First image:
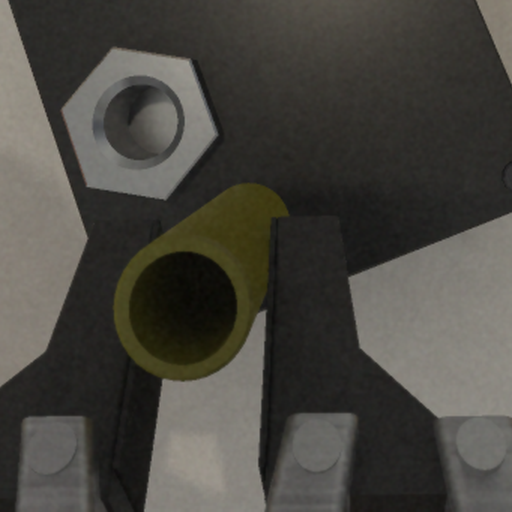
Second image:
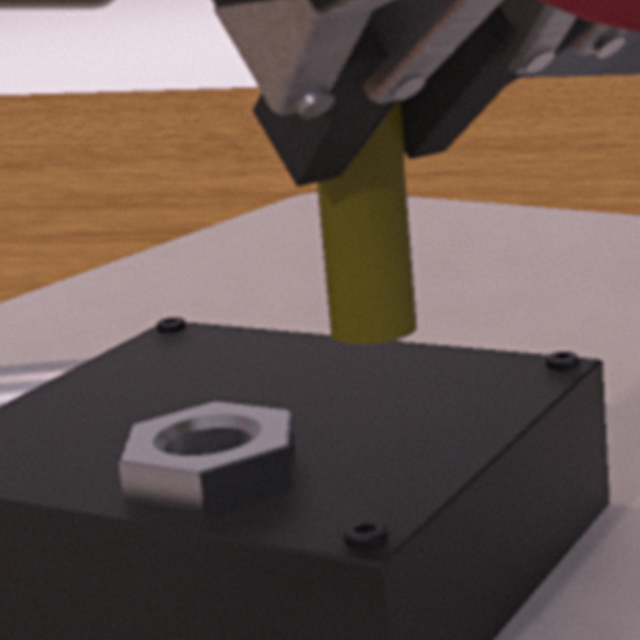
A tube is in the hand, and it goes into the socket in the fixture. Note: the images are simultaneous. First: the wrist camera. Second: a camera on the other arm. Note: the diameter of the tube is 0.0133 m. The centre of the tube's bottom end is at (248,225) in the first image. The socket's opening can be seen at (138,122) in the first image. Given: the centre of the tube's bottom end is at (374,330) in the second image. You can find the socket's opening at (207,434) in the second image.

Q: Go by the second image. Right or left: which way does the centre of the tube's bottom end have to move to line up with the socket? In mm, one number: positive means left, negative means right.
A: 27
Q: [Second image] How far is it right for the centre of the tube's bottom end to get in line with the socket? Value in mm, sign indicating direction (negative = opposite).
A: -27
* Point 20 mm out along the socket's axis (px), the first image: (105,126)
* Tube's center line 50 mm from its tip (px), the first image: (195,292)
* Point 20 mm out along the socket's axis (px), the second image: (192,309)
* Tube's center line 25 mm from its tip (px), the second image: (360,168)
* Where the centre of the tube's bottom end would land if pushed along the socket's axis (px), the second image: (381,415)
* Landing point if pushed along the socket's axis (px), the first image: (258,214)
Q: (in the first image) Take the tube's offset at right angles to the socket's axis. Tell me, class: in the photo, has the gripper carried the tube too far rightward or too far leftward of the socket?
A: It has carried it too far rightward.
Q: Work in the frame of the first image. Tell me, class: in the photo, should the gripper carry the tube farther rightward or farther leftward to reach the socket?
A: It should carry it farther leftward.
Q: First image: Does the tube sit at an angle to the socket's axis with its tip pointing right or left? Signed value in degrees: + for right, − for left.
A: -1.0
